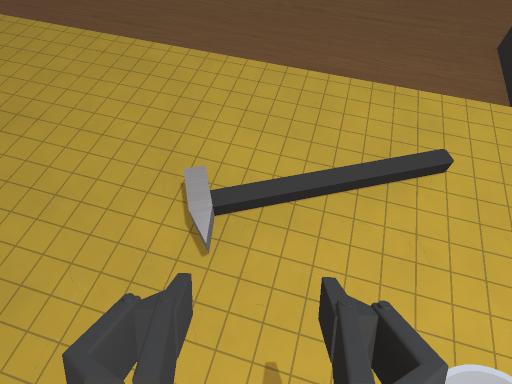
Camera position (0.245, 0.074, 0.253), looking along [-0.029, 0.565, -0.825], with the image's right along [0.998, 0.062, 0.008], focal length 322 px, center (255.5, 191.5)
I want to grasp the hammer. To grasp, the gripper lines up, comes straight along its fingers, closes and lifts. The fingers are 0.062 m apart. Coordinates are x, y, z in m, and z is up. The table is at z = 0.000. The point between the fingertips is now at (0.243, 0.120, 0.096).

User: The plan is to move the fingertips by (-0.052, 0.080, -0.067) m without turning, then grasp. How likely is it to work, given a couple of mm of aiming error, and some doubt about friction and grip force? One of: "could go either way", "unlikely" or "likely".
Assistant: unlikely

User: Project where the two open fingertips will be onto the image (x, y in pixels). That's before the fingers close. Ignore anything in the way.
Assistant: (158, 215) and (235, 217)

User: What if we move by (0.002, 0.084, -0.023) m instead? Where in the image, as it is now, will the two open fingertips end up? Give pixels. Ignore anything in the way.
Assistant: (222, 183) and (311, 185)
